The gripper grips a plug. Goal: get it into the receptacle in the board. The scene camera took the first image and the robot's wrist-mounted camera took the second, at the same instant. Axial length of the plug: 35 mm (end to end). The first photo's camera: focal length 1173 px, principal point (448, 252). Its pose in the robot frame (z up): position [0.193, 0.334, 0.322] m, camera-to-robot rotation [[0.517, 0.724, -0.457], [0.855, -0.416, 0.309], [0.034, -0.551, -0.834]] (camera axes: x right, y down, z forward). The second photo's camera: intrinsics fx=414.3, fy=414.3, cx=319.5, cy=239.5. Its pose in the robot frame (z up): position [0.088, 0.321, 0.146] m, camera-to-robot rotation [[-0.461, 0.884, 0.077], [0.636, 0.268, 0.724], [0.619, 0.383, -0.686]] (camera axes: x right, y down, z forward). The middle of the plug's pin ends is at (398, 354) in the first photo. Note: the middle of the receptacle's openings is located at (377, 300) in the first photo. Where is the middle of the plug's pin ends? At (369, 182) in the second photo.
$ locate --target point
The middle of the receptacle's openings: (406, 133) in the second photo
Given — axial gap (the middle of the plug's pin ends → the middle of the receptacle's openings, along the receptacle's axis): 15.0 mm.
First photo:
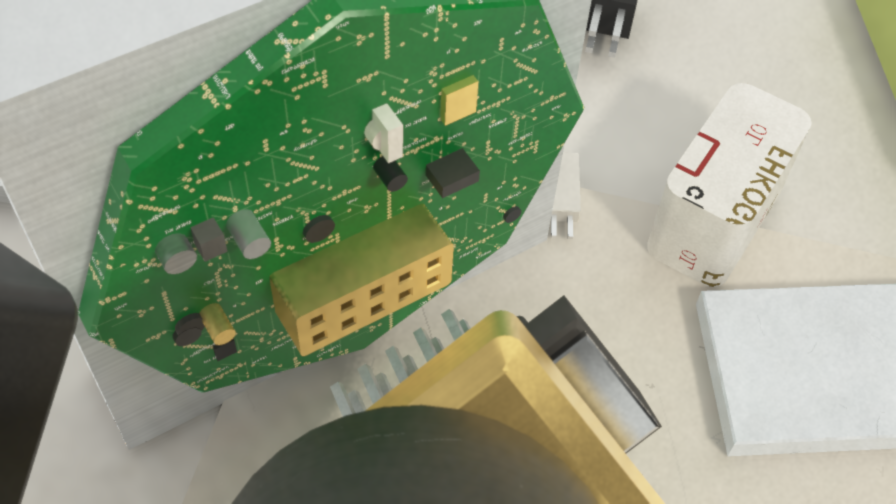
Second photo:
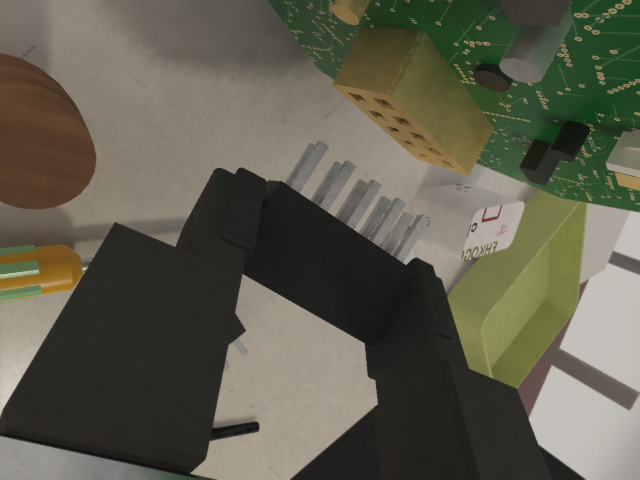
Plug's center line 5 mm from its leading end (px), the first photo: (407, 371)
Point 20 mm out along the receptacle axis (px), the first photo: (419, 363)
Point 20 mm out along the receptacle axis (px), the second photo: (368, 204)
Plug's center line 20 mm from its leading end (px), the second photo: (327, 249)
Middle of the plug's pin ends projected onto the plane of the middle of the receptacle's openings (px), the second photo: (398, 128)
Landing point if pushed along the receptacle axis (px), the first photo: (368, 307)
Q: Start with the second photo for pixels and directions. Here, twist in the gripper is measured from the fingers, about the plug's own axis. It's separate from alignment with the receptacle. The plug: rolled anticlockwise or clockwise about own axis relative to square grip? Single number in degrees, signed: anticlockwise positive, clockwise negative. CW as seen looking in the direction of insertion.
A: 2
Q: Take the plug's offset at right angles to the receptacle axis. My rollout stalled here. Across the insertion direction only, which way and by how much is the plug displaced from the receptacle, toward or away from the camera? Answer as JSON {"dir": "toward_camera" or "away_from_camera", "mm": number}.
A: {"dir": "toward_camera", "mm": 1.3}
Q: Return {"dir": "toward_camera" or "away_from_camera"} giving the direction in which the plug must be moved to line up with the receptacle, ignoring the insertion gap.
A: {"dir": "away_from_camera"}
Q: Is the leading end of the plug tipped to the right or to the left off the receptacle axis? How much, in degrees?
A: 4° right
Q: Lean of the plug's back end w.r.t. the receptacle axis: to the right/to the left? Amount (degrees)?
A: 4° left
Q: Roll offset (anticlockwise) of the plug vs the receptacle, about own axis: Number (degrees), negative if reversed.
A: 28
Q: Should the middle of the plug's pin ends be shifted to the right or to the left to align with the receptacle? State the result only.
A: Right
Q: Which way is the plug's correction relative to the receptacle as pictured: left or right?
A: Right
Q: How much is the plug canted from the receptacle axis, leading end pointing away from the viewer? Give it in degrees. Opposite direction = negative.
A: 6
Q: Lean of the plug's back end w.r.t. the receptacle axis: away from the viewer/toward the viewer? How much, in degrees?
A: 6° toward
